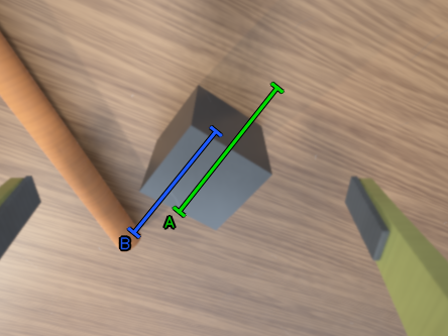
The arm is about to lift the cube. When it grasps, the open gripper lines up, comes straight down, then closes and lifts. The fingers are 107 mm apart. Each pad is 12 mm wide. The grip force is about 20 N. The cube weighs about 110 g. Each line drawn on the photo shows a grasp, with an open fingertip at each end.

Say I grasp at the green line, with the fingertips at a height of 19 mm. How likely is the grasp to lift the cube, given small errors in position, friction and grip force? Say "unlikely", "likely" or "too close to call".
likely
